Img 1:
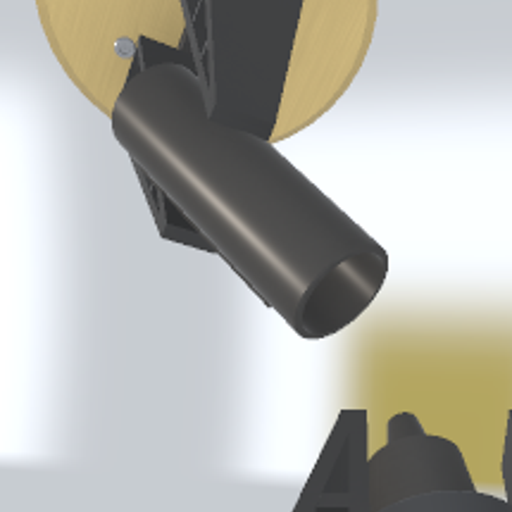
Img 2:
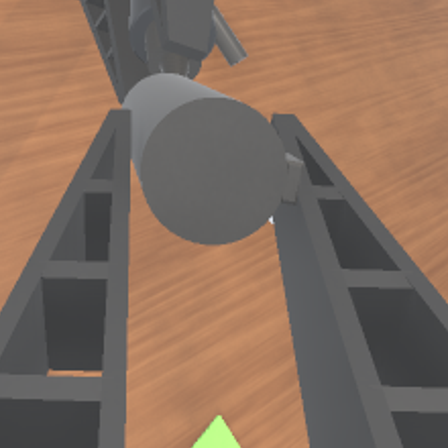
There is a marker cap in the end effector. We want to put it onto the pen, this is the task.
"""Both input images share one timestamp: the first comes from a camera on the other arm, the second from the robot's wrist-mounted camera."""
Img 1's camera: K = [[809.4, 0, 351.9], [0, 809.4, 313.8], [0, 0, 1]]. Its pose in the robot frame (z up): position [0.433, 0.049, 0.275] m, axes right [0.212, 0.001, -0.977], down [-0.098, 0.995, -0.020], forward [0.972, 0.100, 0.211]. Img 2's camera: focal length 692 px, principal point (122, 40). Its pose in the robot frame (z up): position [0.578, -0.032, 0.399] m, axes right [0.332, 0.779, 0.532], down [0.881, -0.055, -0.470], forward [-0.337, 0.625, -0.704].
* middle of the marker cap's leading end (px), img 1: (343, 294)
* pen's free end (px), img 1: (402, 423)
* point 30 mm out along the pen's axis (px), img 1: (368, 283)
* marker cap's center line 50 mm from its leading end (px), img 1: (163, 115)
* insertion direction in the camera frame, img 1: [0.14, 0.65, -0.75]
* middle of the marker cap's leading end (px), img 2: (165, 118)
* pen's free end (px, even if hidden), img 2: (175, 84)
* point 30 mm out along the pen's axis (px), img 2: (182, 181)
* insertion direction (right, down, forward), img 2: [0.02, -0.56, 0.83]
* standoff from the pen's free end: 20.4 mm
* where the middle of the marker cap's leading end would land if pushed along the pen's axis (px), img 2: (163, 57)
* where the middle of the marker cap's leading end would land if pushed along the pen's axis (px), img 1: (364, 395)
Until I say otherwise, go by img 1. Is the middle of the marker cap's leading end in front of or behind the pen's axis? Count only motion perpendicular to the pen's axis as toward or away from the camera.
in front
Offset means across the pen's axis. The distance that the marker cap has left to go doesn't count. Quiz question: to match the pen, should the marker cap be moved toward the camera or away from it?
Away from it
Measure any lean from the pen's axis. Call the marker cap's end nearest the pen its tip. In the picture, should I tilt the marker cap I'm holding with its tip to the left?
Yes
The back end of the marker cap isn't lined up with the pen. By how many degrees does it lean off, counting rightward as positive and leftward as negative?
-29°
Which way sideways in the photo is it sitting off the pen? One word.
left
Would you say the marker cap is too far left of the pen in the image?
Yes
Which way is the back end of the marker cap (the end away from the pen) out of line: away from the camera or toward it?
Toward it
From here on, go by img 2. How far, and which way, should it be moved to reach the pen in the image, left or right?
2.5 mm right
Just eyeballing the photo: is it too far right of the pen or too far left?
It's too far left.
